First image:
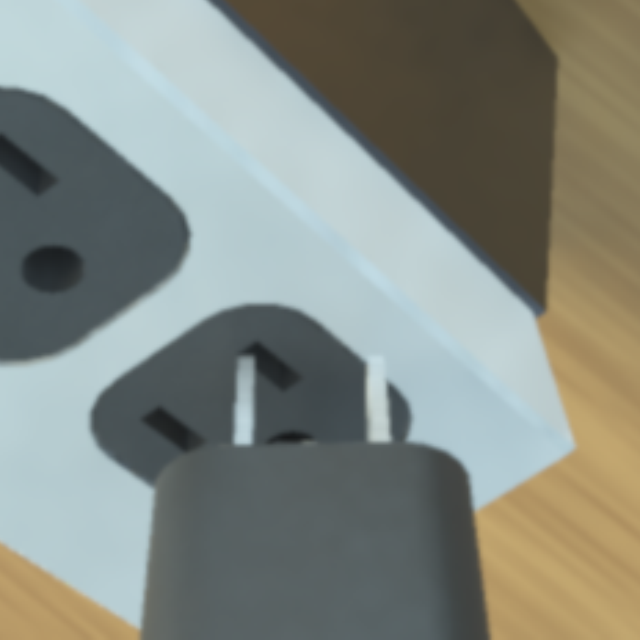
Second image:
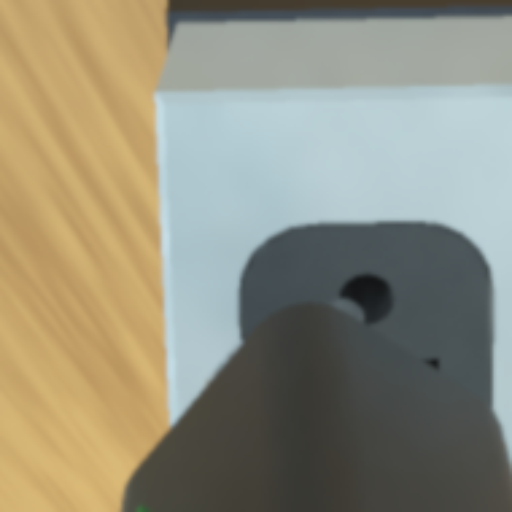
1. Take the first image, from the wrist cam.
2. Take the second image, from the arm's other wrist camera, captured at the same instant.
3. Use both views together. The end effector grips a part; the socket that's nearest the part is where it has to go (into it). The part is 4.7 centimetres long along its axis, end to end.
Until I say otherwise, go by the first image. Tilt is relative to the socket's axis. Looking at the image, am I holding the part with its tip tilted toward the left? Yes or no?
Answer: No
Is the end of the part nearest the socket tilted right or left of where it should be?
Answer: right
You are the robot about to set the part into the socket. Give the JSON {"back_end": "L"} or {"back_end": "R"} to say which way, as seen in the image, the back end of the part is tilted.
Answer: {"back_end": "L"}
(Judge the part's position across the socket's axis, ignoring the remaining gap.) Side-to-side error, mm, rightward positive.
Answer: 5.8 mm
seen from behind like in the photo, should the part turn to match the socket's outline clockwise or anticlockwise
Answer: anticlockwise
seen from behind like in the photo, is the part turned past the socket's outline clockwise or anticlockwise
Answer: clockwise
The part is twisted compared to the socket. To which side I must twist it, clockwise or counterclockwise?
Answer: Counterclockwise
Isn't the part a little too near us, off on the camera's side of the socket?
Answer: Yes
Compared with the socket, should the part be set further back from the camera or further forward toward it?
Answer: Further back
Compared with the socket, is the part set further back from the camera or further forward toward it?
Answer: Further forward
